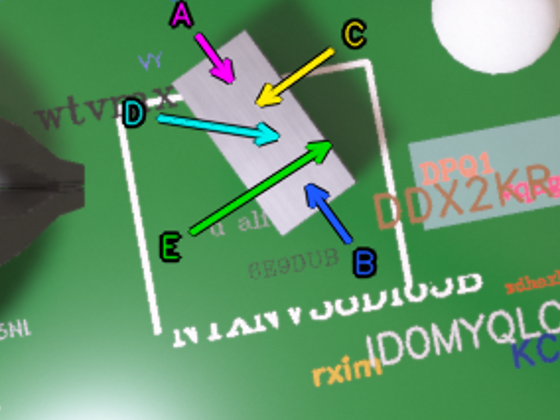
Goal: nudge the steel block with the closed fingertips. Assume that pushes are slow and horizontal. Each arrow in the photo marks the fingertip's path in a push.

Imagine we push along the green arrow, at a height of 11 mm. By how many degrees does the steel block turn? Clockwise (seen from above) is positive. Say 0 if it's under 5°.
-52
